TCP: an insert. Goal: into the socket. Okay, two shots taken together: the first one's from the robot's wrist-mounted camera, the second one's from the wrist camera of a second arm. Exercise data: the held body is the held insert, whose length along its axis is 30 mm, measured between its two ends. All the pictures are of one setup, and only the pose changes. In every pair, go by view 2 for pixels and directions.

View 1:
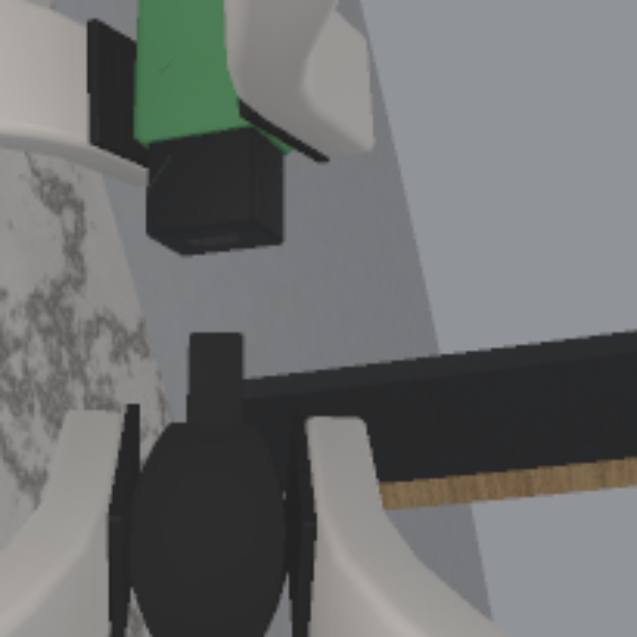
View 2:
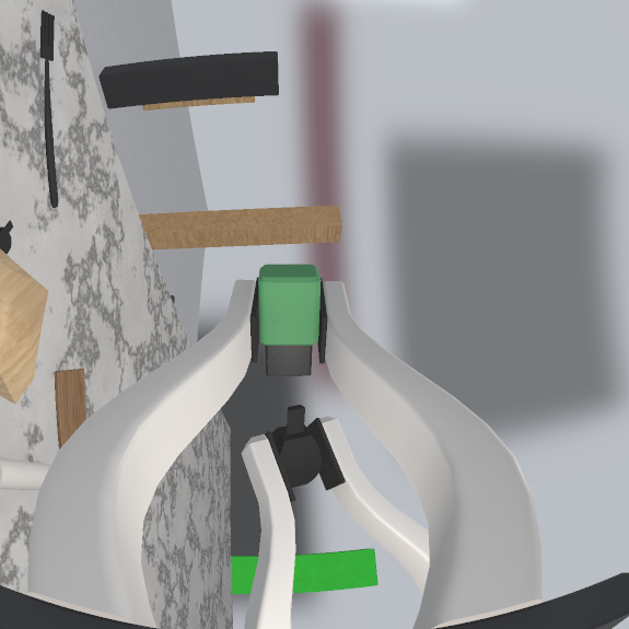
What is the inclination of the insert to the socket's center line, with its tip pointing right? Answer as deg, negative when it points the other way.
+1
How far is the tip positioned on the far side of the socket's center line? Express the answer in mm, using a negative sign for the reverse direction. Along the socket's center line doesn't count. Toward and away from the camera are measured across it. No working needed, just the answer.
-3.7
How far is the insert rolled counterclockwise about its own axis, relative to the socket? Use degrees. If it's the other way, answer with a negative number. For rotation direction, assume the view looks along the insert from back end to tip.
-19
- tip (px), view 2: (295, 407)
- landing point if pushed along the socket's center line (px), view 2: (296, 375)
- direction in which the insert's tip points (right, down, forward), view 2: [0.03, -0.96, -0.27]
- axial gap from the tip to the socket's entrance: 10.6 mm

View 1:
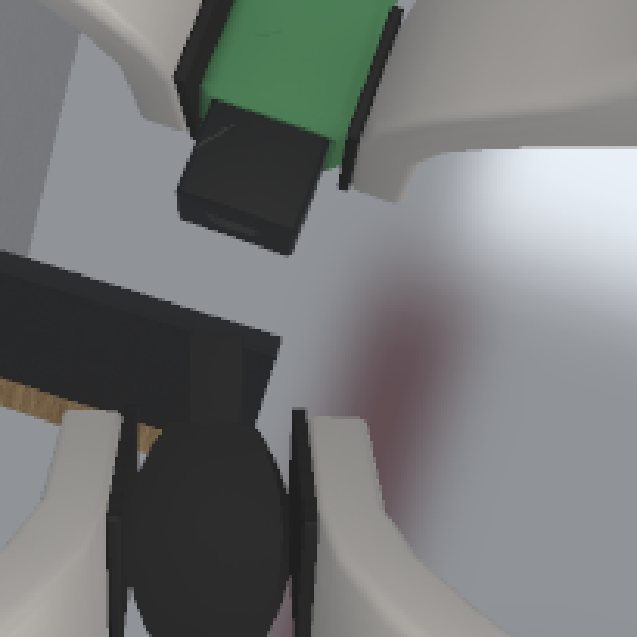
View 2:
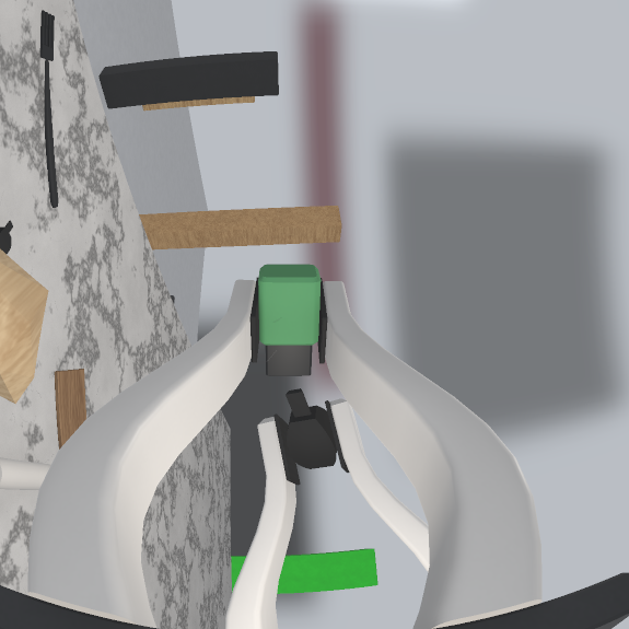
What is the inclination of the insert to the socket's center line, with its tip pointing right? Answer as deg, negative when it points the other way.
-18
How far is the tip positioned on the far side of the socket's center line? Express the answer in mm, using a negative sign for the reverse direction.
+3.0
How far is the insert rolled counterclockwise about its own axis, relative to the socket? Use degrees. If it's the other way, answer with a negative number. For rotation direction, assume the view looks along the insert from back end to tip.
+8
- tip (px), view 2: (294, 391)
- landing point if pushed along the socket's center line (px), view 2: (294, 362)
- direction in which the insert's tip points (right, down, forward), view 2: [-0.30, -0.92, -0.26]
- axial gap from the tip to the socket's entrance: 9.8 mm
